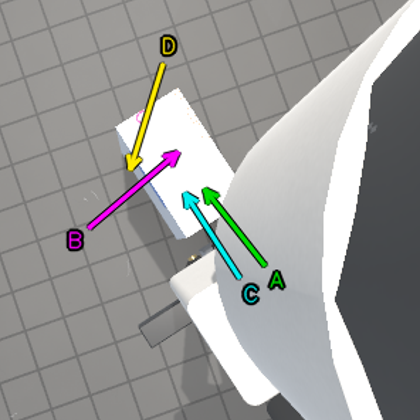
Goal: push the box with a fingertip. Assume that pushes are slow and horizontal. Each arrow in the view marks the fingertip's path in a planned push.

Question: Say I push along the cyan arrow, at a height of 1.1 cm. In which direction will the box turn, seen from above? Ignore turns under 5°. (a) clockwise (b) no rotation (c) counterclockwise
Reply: b
